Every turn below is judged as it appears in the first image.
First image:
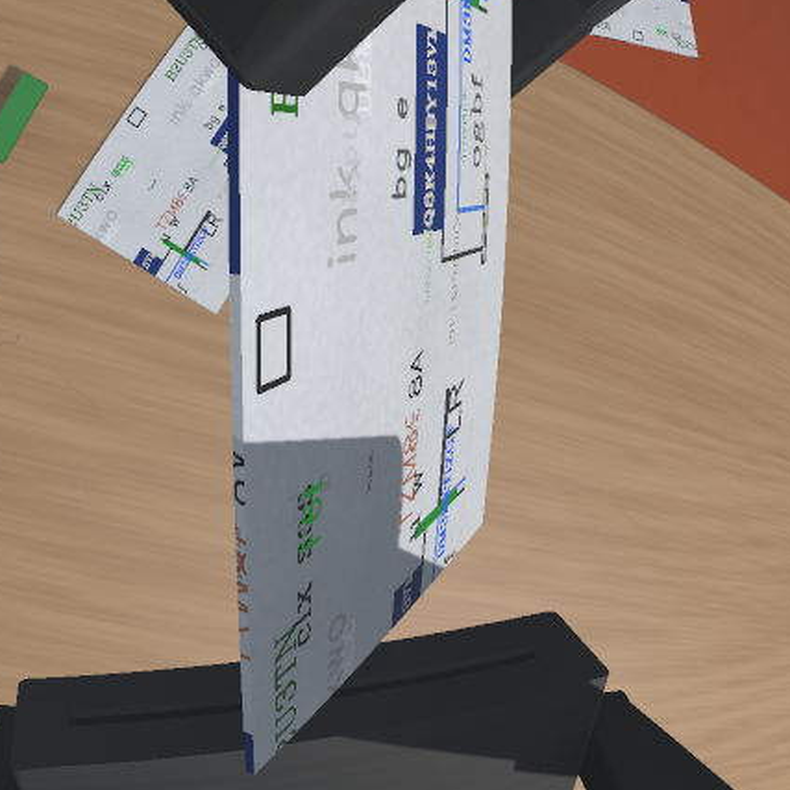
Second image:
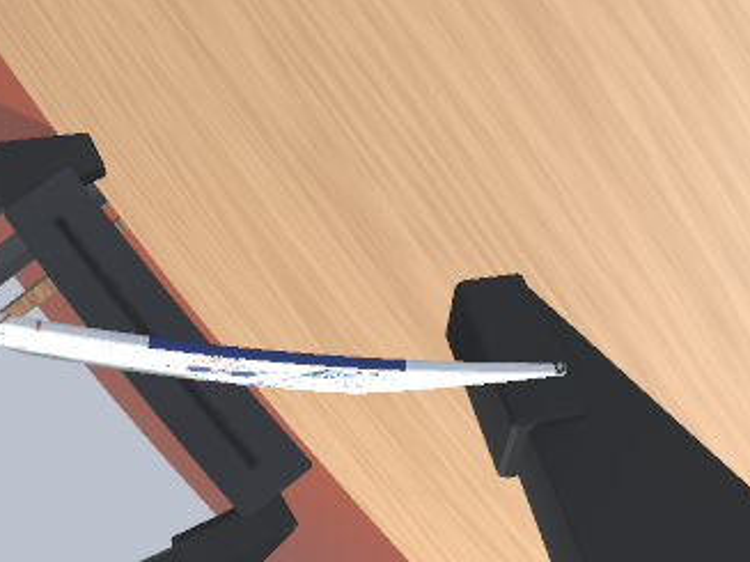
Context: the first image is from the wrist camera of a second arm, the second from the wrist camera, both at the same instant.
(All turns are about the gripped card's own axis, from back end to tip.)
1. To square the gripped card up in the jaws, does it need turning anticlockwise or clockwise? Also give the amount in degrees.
Anticlockwise, 9°

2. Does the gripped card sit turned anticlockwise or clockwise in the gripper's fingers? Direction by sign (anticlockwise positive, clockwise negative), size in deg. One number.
-9

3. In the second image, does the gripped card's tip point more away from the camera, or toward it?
Away
